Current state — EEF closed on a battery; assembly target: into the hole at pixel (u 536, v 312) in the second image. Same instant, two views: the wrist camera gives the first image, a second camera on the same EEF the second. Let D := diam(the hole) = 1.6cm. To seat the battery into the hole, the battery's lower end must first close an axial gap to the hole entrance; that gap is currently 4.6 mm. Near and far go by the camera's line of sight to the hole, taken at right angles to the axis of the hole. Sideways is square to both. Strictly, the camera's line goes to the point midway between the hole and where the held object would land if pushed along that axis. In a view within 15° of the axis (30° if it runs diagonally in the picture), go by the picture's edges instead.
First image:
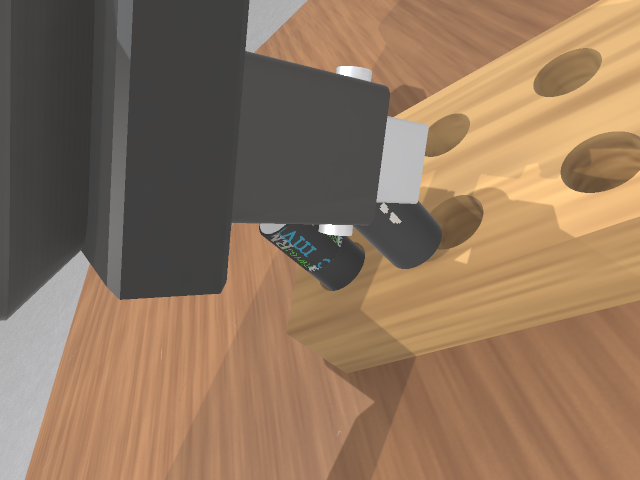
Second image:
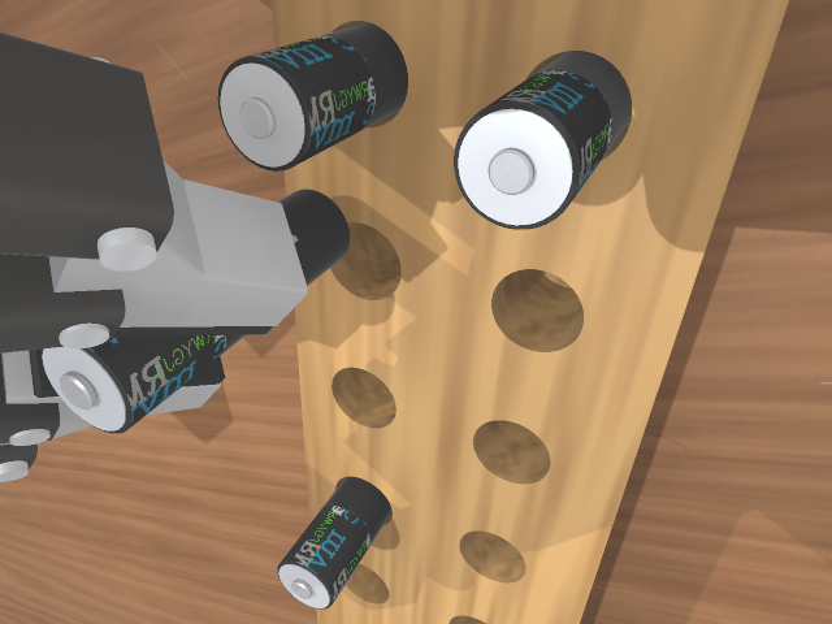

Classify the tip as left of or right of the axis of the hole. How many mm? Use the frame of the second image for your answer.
left, 37.3 mm
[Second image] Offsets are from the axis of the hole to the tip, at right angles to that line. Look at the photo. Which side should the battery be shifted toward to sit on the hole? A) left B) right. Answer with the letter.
B
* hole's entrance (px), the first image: (443, 134)
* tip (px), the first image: (415, 243)
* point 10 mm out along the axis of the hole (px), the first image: (425, 110)
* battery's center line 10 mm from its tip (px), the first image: (392, 219)
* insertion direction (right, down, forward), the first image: [0.63, 0.55, 0.55]
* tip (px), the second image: (316, 227)
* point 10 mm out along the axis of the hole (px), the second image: (517, 342)
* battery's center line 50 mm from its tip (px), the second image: (83, 387)
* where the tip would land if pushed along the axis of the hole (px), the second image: (330, 217)
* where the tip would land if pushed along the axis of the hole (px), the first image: (425, 254)
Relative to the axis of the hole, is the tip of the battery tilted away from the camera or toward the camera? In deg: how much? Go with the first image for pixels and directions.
0.0 degrees
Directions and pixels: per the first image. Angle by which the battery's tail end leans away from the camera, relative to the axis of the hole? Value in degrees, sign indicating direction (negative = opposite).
0.0
